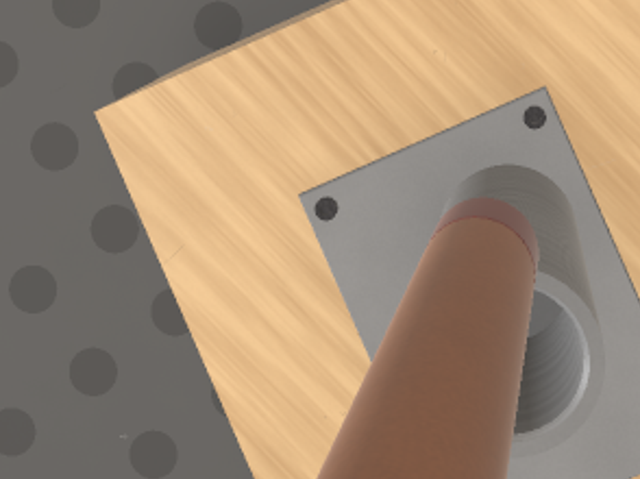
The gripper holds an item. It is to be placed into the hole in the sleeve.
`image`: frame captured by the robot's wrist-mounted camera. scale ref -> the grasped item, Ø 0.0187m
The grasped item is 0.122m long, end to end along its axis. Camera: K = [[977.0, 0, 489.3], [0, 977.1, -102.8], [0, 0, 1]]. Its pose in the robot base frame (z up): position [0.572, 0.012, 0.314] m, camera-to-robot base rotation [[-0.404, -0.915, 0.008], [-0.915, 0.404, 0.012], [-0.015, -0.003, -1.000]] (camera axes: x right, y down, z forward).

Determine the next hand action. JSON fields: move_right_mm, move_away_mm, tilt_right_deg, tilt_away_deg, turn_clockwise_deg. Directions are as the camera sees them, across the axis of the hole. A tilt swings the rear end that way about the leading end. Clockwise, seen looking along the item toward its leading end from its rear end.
{"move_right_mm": 4.6, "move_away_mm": 21.6, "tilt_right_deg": 5, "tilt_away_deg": 0, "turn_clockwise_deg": 0}
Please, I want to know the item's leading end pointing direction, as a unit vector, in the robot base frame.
[-0.04, -0.08, -1.00]
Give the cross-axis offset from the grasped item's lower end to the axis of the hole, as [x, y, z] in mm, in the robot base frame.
[-21.6, 4.9, 0.0]
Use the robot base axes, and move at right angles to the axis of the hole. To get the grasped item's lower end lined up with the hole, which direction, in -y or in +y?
+y
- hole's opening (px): (509, 362)
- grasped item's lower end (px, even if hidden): (485, 249)
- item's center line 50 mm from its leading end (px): (441, 392)
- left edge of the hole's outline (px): (434, 360)
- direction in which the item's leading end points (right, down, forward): [0.10, 0.01, 0.99]
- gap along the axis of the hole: 5 mm
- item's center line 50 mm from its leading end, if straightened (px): (477, 395)
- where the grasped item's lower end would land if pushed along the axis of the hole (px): (485, 240)
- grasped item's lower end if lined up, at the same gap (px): (509, 374)
